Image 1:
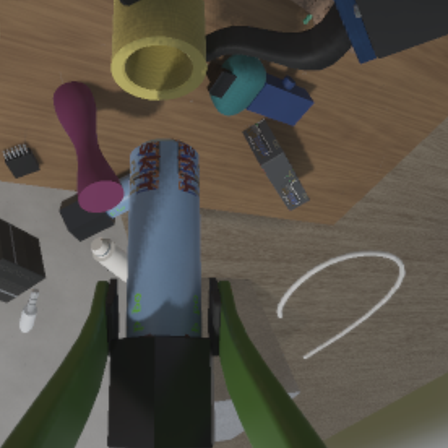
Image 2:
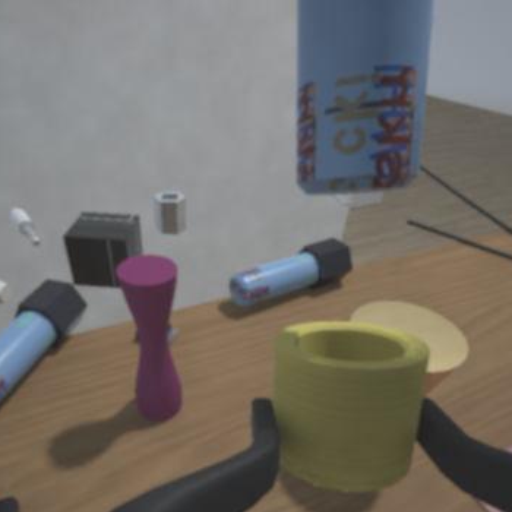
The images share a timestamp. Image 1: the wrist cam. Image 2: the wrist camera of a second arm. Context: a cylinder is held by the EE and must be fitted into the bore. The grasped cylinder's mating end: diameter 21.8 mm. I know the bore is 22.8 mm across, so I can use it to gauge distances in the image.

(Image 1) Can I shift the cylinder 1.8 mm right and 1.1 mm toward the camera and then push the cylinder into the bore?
No. That move goes the wrong way. Tilt the cylinder's tail end 3° toward the camera, pivoting on its leading end. Move the cylinder 1.8 mm left and 1.1 mm toward the camera. Then guide it straight in.
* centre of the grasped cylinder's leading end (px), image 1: (164, 152)
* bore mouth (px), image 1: (158, 71)
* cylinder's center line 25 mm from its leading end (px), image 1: (164, 227)
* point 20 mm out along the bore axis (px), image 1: (158, 122)
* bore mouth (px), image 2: (348, 341)
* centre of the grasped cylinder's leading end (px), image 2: (354, 191)
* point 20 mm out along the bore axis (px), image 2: (357, 246)
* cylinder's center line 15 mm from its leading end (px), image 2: (358, 101)
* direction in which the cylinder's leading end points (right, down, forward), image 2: [0.05, 0.95, 0.30]
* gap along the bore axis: 30.1 mm
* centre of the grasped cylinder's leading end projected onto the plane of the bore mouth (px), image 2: (340, 342)
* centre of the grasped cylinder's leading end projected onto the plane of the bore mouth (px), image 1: (164, 73)
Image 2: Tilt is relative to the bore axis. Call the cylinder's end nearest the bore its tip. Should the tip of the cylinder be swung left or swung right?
It should be swung left.
